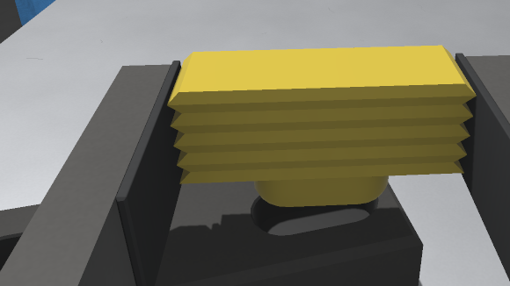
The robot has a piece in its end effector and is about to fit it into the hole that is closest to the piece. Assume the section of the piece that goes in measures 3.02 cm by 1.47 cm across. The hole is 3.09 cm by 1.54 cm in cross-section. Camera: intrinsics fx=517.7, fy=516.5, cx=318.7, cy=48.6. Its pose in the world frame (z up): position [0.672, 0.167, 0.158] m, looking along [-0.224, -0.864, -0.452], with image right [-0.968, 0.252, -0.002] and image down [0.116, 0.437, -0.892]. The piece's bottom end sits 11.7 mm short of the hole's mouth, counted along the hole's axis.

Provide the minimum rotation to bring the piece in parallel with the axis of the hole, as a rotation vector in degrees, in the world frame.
[0, 0, 0]

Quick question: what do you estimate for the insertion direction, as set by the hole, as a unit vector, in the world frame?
[0.00, 0.00, -1.00]

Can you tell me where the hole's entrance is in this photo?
(315, 203)

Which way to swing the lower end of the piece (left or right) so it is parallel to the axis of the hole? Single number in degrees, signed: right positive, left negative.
0

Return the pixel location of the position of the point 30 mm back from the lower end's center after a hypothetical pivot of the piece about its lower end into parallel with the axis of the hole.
(321, 67)

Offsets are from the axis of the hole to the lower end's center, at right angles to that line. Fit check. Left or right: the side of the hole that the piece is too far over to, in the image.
Right

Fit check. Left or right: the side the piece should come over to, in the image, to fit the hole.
Left

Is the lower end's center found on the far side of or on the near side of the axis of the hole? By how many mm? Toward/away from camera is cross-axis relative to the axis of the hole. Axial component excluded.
near side, 5.9 mm

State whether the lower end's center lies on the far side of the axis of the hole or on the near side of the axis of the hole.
near side

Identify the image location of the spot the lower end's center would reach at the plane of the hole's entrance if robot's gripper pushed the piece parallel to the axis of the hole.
(321, 221)

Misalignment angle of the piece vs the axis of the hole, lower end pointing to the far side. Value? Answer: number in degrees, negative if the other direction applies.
0

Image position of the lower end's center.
(321, 183)

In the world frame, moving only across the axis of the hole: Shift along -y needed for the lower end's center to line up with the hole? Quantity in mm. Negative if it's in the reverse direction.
6.1

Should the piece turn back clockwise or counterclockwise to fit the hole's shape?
counterclockwise

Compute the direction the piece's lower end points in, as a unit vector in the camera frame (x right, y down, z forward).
[0.00, 0.89, 0.45]
